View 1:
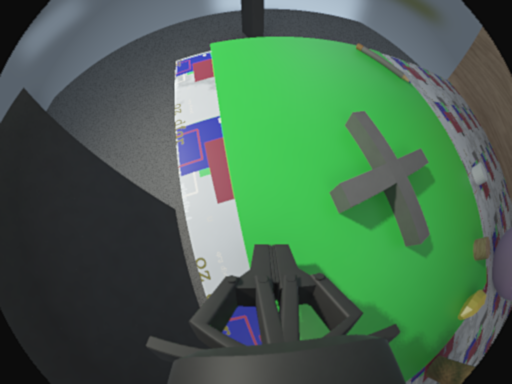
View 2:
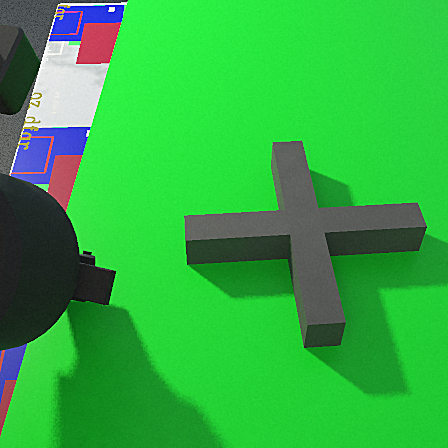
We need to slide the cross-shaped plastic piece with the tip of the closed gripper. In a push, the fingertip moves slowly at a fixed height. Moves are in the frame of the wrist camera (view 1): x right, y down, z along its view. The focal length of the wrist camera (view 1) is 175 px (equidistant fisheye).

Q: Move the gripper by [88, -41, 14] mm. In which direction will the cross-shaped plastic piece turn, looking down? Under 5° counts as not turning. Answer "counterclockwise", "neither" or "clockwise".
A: neither

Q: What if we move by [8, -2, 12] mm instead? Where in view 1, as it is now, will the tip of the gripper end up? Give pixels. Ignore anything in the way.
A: [281, 246]

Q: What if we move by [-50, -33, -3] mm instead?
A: [194, 206]

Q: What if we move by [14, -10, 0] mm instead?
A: [292, 239]

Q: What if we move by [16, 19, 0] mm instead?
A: [292, 277]

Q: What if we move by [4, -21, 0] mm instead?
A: [277, 224]

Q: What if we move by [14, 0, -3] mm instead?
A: [292, 255]
